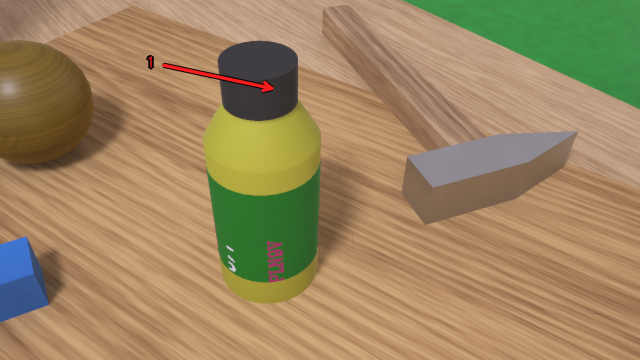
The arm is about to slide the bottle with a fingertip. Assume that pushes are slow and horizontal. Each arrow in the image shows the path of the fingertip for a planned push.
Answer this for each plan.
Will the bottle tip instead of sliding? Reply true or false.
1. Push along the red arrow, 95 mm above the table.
true
